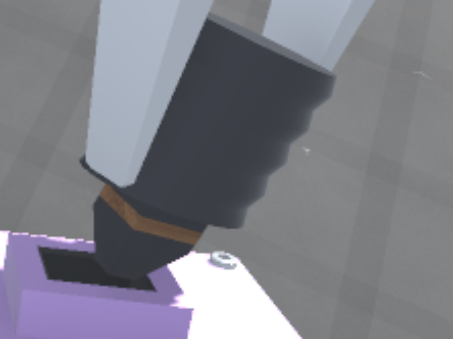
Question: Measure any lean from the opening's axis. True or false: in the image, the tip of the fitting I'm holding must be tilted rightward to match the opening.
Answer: True
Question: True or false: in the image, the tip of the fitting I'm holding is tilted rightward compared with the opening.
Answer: False
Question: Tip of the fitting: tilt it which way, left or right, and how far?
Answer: 20° to the right
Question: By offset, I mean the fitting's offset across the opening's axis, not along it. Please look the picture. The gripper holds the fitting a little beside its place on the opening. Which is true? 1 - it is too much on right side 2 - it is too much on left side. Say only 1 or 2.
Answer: 1
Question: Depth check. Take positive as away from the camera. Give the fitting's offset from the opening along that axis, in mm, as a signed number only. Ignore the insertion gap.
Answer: -2.9
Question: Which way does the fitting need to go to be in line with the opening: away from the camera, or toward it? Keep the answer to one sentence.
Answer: It needs to go away from the camera.
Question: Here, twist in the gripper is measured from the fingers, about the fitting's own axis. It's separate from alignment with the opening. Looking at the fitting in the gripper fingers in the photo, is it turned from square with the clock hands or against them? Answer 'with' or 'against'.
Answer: with
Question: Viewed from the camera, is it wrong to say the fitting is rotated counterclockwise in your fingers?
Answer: Yes
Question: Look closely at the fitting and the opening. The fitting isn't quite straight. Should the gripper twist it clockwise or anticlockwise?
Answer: clockwise
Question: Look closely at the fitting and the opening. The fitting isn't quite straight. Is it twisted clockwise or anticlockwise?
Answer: anticlockwise
